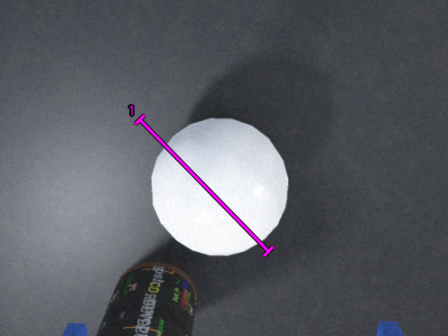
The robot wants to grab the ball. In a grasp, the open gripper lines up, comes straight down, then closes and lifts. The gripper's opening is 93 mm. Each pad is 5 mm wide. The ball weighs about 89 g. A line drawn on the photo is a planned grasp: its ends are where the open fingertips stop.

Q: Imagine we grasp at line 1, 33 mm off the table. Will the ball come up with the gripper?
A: Yes.
